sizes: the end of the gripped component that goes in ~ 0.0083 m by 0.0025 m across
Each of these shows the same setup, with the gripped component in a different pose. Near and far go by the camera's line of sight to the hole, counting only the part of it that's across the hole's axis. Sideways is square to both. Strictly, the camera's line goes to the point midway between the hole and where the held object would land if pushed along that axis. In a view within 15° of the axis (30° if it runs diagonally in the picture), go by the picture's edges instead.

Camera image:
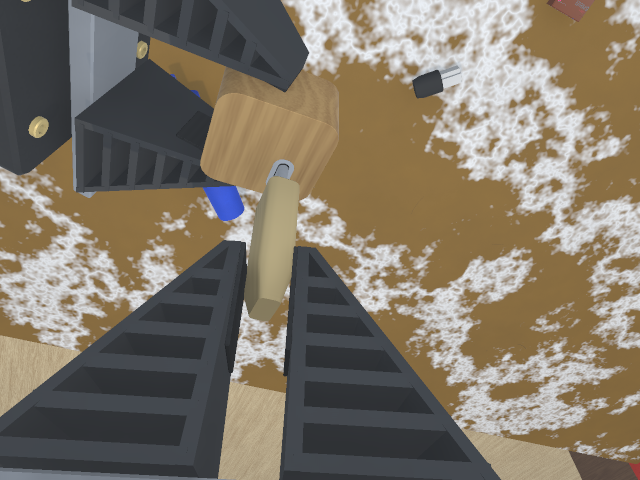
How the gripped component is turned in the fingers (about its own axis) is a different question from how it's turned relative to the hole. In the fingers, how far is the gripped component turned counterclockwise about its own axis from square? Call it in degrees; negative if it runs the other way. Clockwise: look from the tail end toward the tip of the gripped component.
-16
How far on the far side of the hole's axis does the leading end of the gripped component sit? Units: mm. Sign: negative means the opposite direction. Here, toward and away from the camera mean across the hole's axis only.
0.0
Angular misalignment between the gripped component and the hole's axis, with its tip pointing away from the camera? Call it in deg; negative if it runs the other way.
0
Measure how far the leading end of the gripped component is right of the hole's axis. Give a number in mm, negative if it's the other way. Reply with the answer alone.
0.0
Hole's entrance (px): (279, 175)
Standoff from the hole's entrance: 0.2 mm

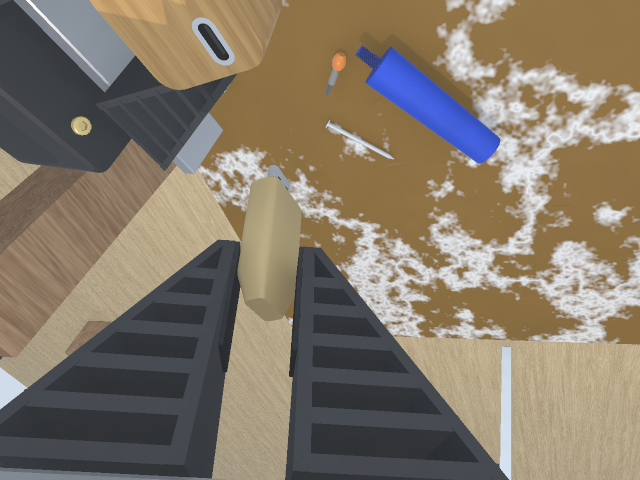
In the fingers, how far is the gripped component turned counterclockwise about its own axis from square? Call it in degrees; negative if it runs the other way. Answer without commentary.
30
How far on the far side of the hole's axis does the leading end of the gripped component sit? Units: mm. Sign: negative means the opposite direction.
23.6
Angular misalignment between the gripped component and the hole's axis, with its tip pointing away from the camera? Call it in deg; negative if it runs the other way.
9
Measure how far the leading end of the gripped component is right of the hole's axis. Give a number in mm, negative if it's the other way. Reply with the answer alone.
22.5
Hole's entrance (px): (213, 42)
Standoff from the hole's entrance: 6.9 mm

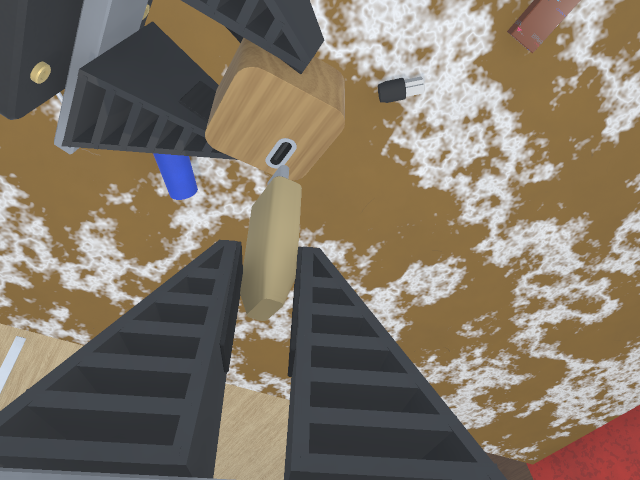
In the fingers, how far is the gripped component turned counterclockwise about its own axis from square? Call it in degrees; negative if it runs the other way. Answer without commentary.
-26
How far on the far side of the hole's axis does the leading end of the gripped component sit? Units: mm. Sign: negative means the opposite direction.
0.0
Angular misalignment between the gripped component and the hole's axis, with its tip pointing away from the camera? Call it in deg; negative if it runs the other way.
0
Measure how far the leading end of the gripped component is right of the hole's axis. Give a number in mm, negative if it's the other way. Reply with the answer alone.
0.0
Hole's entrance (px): (280, 153)
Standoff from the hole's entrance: 7.7 mm

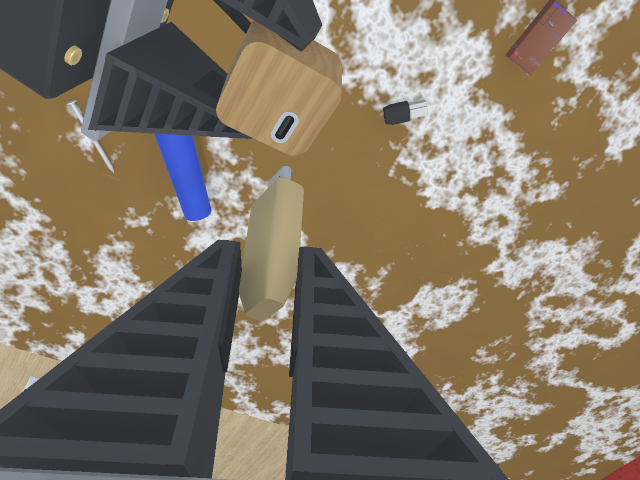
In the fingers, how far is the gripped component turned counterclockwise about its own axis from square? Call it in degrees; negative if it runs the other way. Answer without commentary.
-30
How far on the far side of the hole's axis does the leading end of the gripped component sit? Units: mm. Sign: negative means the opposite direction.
-1.5
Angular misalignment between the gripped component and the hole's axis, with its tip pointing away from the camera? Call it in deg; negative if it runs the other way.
-5
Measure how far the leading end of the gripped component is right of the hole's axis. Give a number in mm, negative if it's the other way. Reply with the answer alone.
0.6
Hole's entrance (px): (284, 127)
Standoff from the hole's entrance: 22.5 mm

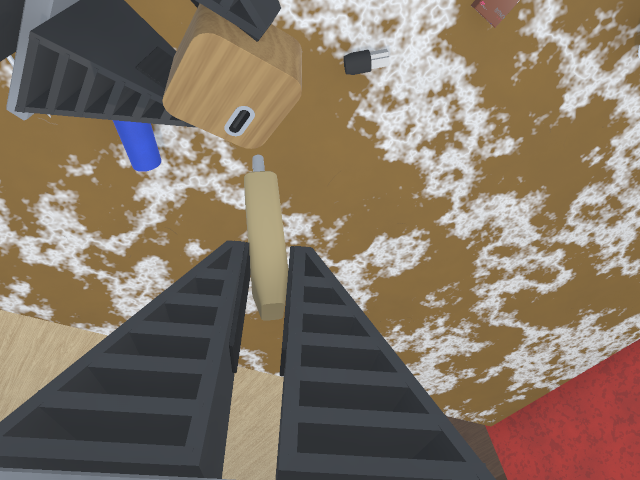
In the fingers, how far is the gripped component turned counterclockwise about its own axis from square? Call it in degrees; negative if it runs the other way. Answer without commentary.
-1
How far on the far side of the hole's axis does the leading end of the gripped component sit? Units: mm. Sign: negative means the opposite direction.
-1.7
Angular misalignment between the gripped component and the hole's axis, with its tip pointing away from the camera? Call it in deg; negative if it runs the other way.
-3
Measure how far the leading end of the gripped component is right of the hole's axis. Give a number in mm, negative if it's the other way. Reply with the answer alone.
5.5
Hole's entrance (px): (239, 121)
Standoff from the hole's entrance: 16.0 mm

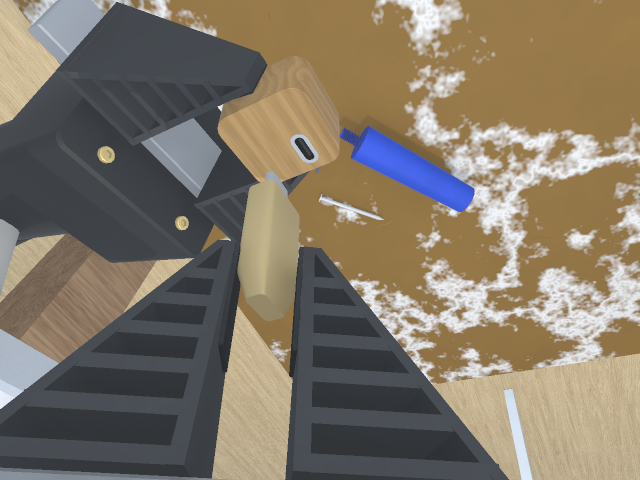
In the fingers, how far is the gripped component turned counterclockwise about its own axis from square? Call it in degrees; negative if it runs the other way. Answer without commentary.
31
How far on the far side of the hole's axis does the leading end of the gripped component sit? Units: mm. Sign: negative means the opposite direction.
-4.9
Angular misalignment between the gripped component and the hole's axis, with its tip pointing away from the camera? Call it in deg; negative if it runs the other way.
3
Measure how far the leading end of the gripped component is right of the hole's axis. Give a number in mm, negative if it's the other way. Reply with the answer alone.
-6.5
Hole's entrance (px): (304, 149)
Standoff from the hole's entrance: 20.2 mm

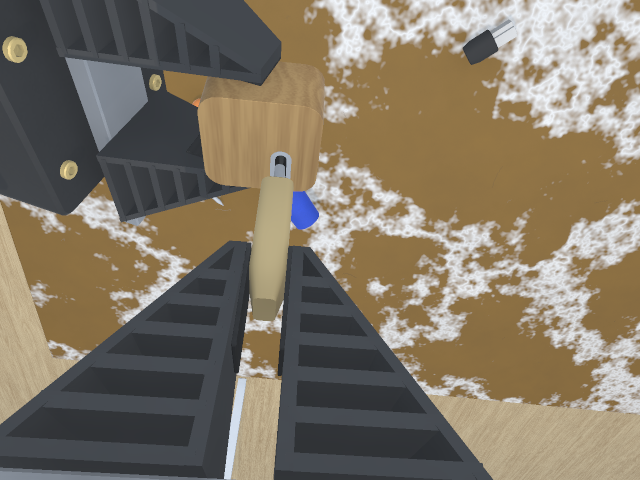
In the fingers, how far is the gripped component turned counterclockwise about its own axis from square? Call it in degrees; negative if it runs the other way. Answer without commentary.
0
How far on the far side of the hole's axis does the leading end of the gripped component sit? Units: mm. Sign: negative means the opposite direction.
0.0
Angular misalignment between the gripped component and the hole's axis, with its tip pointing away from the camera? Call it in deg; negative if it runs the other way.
0
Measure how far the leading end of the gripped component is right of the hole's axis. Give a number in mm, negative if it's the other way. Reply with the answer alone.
0.0
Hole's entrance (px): (280, 168)
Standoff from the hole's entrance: 2.7 mm

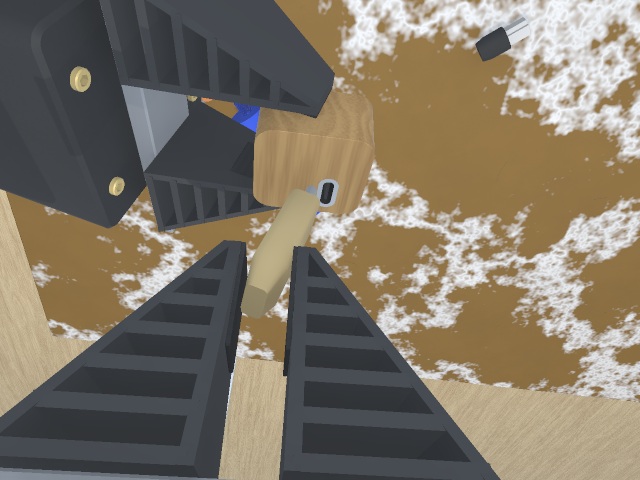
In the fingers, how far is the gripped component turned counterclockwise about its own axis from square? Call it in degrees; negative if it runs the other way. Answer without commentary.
-10
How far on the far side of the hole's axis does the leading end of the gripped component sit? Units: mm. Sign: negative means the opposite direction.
-0.9
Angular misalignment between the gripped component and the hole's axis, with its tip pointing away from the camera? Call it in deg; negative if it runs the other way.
15
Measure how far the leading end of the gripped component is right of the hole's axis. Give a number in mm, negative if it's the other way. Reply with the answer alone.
-4.4
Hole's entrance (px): (326, 193)
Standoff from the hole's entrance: 2.7 mm
